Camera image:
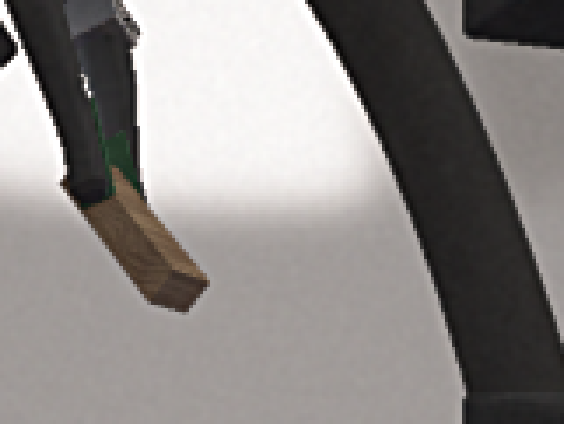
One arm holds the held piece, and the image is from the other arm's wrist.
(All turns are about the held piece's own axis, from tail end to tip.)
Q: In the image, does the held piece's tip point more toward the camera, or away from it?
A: toward
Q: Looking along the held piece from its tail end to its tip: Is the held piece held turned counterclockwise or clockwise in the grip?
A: clockwise
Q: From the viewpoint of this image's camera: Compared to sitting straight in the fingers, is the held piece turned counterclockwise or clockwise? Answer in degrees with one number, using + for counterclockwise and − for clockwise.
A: 17
